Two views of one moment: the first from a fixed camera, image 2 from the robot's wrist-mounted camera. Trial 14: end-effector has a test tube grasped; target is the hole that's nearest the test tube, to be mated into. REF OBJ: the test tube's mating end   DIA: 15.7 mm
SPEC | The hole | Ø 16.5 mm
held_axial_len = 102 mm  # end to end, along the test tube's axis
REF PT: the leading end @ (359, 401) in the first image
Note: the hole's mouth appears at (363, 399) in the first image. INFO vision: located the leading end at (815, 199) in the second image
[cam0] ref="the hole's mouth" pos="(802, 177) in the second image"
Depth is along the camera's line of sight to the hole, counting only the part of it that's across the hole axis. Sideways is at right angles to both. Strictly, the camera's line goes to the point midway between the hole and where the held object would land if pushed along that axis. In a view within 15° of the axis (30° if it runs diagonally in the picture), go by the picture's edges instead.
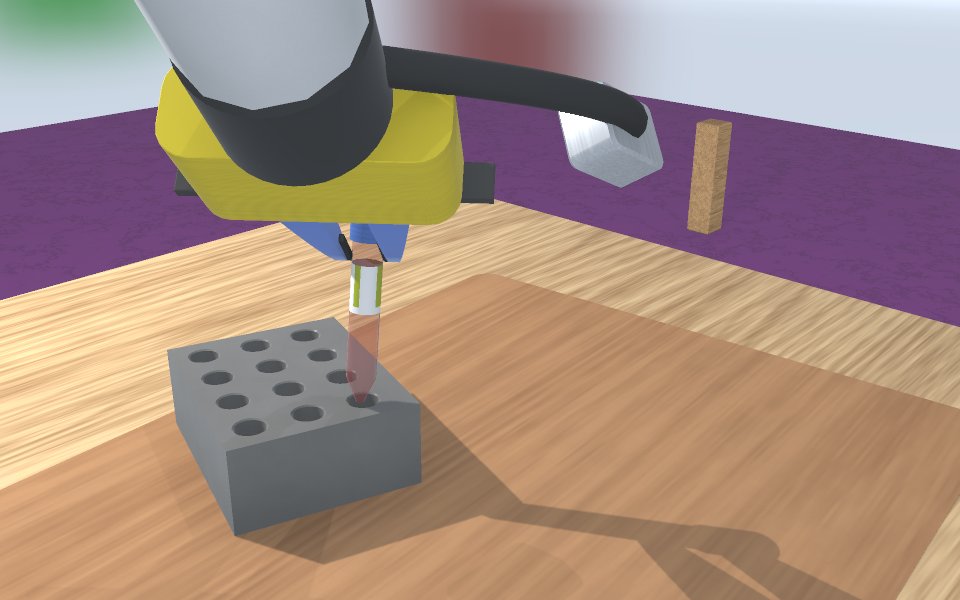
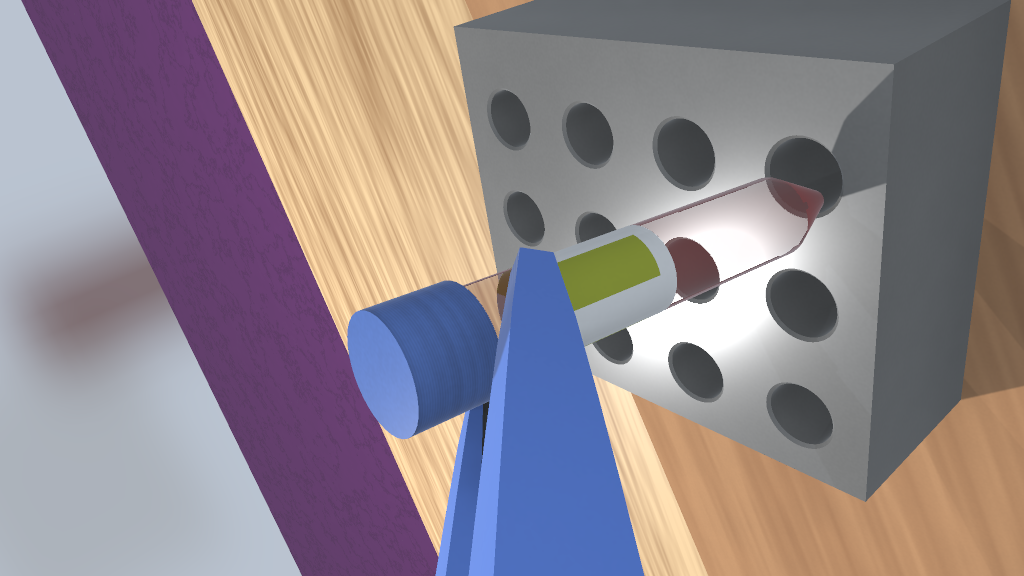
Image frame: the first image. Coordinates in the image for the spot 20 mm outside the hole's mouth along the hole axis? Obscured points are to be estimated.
(361, 365)
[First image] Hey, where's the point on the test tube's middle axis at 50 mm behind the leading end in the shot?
(364, 310)
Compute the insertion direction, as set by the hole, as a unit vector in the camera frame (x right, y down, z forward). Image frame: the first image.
[-0.01, 0.92, 0.39]
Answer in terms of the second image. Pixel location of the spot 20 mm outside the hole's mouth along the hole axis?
(745, 213)
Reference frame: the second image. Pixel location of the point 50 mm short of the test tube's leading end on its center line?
(643, 269)
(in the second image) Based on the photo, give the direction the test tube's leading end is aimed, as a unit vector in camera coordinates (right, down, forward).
[0.78, -0.29, 0.55]
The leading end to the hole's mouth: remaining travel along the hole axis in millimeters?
1.6 mm
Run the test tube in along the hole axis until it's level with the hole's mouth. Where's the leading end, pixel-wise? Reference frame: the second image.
(819, 196)
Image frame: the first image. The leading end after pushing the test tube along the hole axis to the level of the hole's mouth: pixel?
(360, 404)
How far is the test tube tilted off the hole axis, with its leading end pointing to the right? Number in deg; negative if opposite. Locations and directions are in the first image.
-5
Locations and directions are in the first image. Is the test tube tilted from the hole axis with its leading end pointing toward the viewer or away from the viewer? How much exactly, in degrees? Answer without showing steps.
toward, 5°
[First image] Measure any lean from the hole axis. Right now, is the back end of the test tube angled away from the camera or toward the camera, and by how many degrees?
Away from the camera, 5 degrees
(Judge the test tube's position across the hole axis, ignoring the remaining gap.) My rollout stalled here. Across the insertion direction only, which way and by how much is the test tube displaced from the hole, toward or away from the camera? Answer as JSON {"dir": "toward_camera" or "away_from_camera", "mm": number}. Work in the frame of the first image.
{"dir": "toward_camera", "mm": 4.9}
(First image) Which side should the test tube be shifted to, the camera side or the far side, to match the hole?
The far side, 4.9 mm.
